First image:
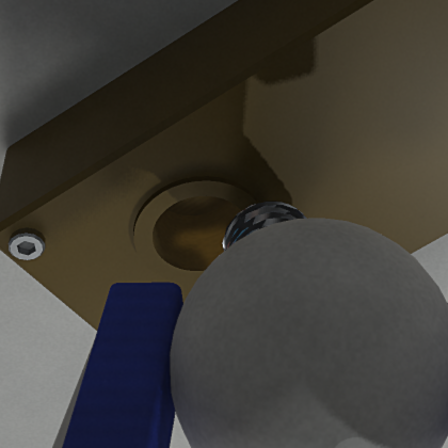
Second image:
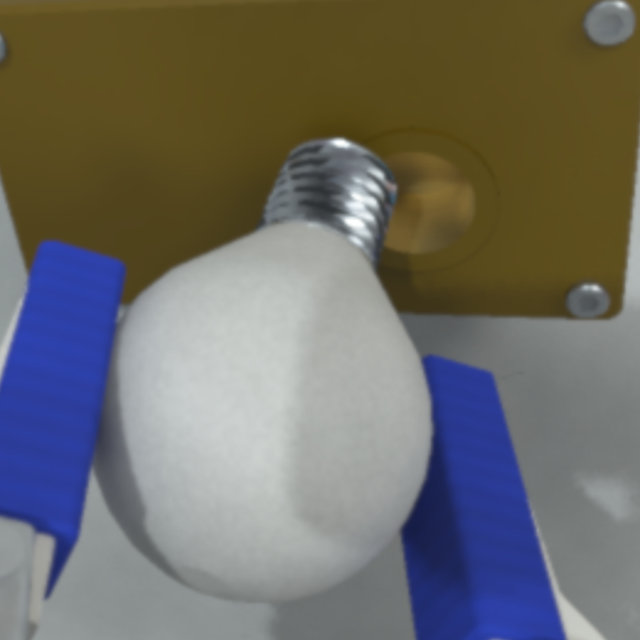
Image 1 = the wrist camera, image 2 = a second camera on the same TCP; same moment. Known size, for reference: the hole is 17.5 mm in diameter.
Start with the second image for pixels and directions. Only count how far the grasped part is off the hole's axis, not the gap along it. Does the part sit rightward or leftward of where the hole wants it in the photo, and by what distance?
Leftward, 10.9 mm

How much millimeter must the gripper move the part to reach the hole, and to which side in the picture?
10.9 mm to the right

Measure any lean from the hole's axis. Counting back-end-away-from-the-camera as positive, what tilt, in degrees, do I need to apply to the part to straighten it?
-14 degrees

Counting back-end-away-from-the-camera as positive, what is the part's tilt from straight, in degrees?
14 degrees

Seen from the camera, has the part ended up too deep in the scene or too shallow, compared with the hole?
Too shallow

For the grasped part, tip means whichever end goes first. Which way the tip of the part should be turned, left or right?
It should be turned to the left.
